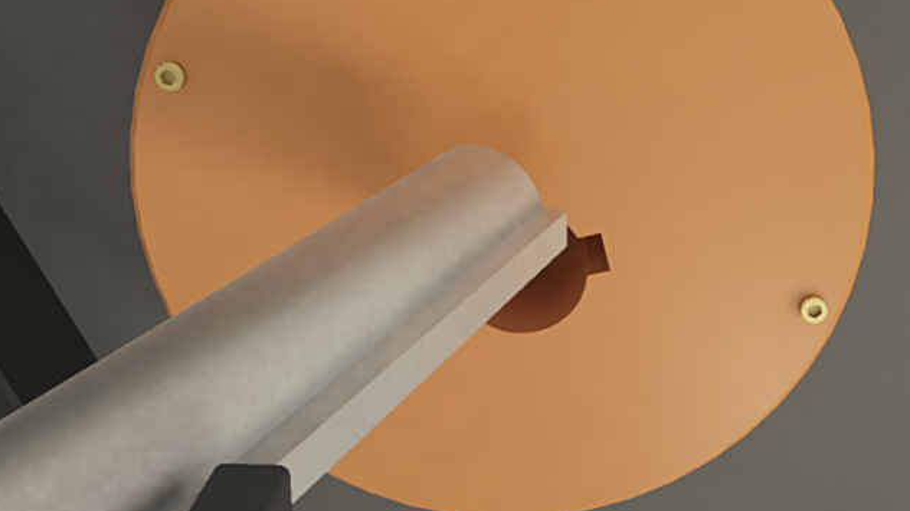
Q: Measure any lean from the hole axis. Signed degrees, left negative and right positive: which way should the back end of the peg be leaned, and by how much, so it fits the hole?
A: +24°

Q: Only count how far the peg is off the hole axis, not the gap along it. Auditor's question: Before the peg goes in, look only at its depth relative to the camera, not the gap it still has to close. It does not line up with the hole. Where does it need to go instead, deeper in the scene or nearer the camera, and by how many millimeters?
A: Deeper in the scene, 17.9 mm

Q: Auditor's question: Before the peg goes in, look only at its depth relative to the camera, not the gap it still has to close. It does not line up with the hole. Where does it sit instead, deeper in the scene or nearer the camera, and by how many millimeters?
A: Nearer the camera, 17.9 mm

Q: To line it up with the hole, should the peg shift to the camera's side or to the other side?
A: the other side

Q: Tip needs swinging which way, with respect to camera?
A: Away from the camera.

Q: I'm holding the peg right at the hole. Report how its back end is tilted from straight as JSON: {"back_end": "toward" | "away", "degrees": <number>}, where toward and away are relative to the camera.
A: {"back_end": "away", "degrees": 13}

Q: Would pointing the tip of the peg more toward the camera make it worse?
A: Yes

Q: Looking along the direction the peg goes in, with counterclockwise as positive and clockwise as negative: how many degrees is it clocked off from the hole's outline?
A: -15°

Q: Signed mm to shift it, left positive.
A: -10.5 mm
